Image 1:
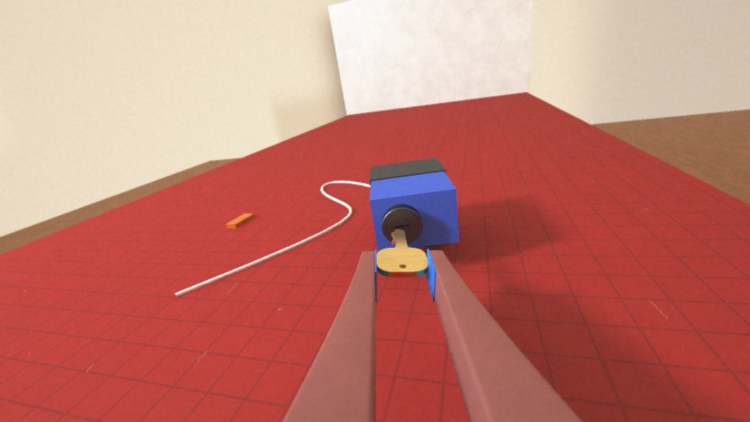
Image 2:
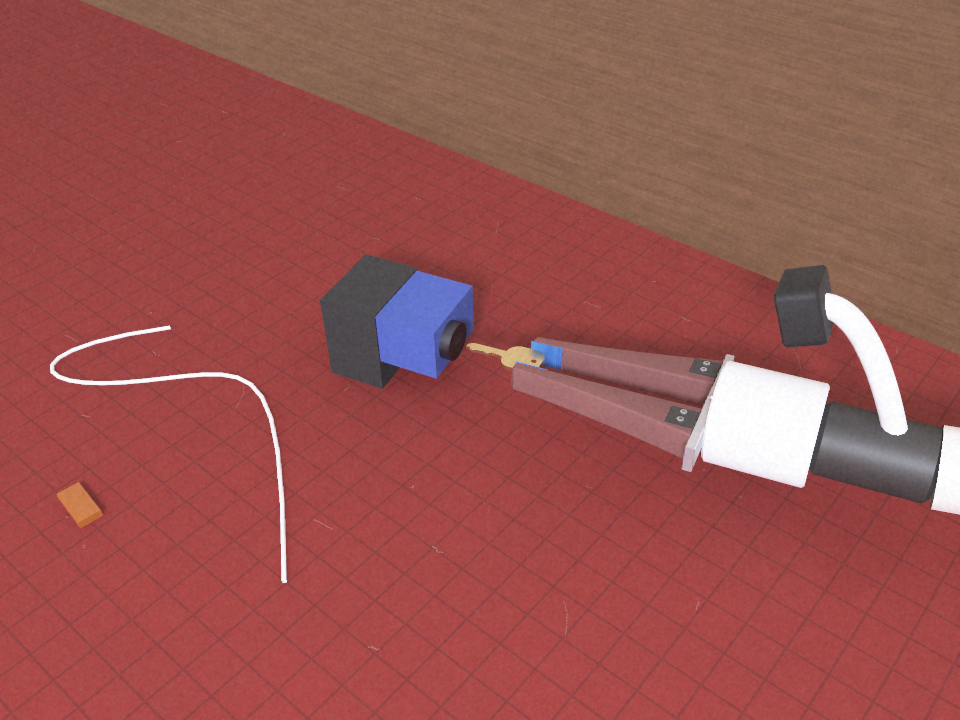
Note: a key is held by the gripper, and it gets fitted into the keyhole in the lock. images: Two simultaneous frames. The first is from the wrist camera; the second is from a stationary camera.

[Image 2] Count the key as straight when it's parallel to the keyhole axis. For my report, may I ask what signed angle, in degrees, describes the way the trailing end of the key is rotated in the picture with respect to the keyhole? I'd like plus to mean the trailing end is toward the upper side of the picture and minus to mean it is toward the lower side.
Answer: +2°
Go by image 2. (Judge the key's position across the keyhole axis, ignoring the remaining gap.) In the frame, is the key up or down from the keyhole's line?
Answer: It's down from the line in the frame.
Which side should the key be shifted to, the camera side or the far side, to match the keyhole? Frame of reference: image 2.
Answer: The far side, 4 mm.
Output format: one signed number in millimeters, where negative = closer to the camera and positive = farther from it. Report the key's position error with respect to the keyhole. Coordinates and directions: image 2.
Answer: -4
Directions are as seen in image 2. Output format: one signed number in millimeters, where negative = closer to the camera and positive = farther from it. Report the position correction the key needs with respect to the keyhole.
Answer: 4
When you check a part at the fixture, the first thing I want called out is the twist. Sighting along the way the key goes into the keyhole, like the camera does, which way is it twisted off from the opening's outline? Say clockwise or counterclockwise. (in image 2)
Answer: clockwise
